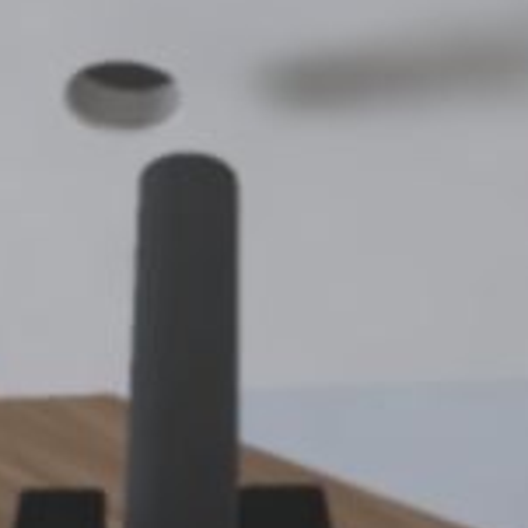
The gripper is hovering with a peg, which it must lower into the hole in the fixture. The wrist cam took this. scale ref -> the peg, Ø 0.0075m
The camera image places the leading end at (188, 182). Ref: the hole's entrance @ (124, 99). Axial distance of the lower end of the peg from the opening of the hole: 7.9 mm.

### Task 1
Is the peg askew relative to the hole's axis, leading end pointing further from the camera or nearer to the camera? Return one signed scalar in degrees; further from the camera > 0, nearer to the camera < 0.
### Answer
+3

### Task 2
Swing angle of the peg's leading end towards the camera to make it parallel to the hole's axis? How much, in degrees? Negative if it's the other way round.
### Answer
+3

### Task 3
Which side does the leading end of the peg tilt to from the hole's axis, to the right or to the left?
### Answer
left
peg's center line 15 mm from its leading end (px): (184, 364)
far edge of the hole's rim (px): (122, 132)
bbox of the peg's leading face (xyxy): [138, 151, 238, 212]
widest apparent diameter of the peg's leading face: 100 px
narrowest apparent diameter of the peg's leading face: 60 px
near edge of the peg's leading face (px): (191, 151)
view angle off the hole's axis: 54°
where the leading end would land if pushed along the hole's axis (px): (194, 94)
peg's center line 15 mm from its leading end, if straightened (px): (175, 369)
